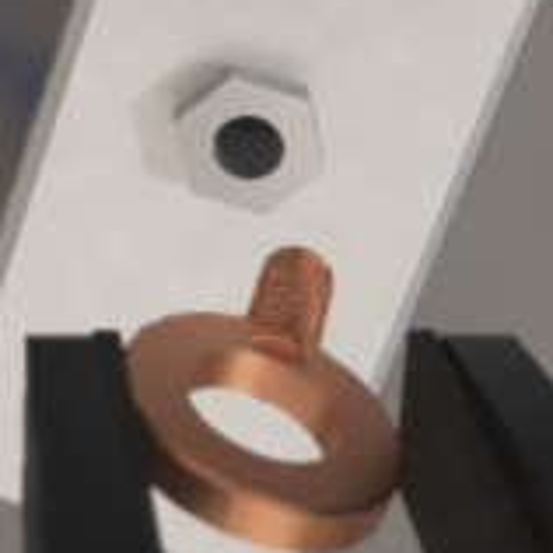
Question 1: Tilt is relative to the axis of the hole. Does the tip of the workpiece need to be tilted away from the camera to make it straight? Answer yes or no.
no
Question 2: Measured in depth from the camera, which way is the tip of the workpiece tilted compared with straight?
Away from the camera
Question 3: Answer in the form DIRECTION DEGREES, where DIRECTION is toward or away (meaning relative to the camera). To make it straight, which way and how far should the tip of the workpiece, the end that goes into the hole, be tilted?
toward 2
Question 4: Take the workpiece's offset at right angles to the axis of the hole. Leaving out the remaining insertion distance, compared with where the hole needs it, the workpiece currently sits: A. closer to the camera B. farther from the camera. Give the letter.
A
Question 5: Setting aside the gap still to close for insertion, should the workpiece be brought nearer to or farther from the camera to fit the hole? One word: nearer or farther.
farther
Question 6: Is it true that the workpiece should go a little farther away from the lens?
Yes
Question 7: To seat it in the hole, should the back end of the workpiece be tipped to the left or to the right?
right
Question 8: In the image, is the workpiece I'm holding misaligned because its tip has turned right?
Yes
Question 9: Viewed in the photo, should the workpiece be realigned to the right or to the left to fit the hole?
Left
